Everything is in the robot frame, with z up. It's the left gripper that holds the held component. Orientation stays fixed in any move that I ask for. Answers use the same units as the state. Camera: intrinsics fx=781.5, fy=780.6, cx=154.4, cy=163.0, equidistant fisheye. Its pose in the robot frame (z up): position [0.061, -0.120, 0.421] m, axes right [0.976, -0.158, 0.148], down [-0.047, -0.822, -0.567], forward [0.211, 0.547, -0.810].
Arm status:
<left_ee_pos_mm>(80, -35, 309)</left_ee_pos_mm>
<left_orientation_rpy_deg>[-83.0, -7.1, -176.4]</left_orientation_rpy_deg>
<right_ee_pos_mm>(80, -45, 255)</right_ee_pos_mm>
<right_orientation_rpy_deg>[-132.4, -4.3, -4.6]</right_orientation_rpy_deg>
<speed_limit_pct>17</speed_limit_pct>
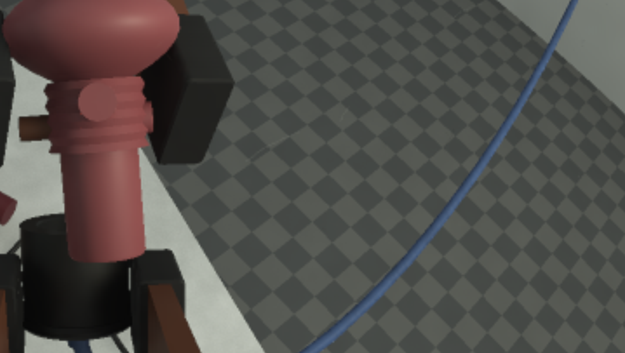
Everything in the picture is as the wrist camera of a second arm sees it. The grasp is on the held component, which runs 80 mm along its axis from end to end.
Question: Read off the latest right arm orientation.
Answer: [-132.4, -4.3, -4.6]
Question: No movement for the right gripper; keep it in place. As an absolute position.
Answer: (80, -45, 255)
